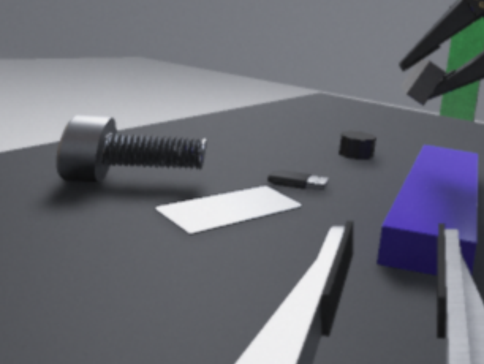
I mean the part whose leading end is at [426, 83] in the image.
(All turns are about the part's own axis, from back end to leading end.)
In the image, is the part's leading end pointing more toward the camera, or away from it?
toward
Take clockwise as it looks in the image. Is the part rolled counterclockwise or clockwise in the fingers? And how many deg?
counterclockwise, 22°
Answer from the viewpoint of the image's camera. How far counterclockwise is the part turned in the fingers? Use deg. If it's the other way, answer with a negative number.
22
